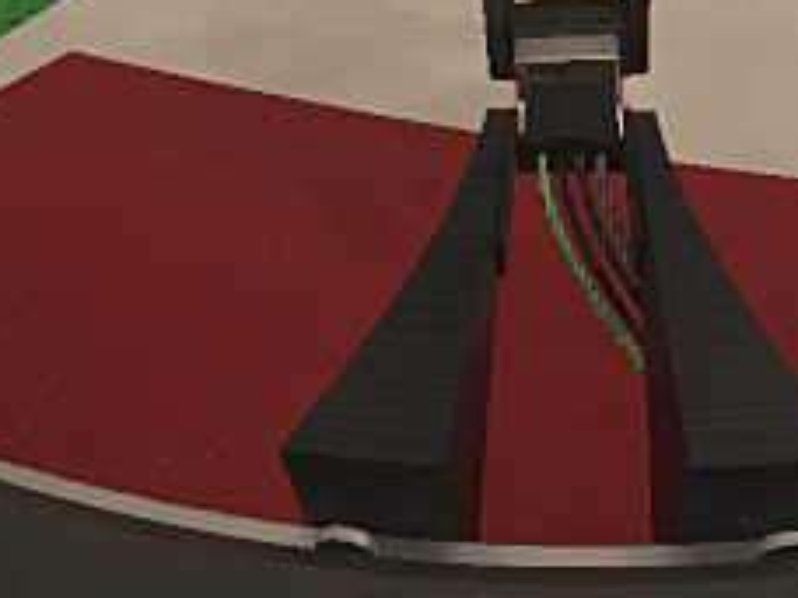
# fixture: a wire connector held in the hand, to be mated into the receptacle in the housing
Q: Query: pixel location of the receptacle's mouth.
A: (567, 80)
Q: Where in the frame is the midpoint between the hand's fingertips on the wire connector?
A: (571, 122)
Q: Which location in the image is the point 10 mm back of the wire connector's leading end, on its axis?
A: (570, 127)
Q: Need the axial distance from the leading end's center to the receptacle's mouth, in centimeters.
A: 0.7
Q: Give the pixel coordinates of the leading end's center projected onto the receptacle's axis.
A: (566, 99)
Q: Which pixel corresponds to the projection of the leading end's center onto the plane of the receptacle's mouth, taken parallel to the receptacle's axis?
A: (571, 77)
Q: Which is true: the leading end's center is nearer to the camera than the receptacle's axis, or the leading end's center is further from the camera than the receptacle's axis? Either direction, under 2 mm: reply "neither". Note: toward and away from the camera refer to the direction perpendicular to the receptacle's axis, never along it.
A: neither
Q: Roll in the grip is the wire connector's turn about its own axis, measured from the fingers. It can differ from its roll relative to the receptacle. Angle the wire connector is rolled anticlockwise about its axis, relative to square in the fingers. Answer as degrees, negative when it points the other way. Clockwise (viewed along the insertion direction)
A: 0.0
